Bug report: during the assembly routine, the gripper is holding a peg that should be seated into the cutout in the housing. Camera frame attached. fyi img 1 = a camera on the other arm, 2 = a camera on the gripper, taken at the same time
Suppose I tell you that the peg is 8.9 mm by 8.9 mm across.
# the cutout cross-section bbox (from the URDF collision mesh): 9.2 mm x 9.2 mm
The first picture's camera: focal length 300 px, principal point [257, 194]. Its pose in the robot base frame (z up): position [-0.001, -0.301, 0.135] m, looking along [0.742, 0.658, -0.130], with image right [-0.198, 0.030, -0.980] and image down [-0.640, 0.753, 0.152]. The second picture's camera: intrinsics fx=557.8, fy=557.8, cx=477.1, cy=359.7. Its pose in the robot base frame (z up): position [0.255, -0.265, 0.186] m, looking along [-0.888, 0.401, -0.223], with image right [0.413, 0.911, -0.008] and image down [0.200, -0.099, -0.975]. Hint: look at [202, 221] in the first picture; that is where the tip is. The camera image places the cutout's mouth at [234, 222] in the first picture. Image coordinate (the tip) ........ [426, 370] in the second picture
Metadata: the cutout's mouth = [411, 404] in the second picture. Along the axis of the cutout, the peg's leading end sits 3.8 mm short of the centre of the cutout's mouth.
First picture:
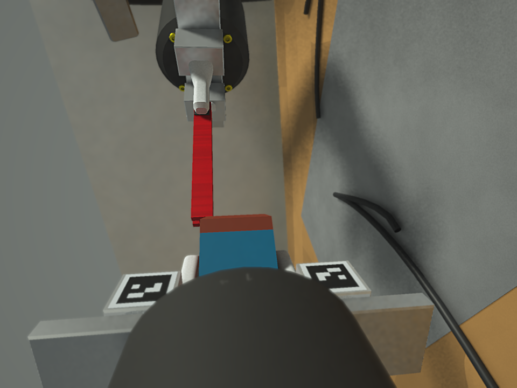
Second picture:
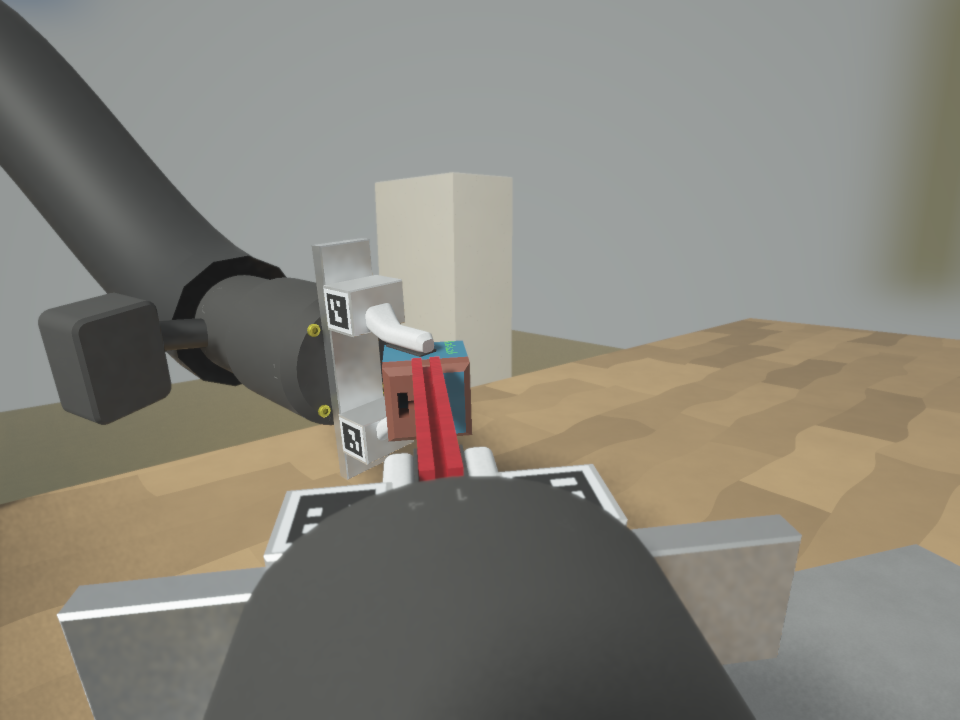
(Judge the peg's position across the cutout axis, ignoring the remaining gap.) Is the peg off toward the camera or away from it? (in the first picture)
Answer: away

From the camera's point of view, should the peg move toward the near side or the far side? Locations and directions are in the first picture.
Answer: Toward the near side.

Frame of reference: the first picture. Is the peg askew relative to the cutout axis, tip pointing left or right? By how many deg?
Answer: right, 0.4°

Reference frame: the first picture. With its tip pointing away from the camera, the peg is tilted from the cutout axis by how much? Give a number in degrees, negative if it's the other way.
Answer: -0.7
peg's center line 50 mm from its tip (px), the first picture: [203, 135]
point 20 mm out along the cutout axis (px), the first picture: [232, 182]
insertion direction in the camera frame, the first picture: [0.08, 0.85, -0.52]
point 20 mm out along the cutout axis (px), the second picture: [412, 431]
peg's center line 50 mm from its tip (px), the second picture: [436, 442]
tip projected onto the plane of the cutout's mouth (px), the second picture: [425, 366]
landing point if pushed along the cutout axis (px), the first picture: [202, 229]

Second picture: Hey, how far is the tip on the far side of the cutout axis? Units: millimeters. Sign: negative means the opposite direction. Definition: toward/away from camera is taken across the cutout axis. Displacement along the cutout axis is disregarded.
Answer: -13.2

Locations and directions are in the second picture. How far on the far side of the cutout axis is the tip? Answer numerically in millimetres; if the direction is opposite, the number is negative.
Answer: -13.2
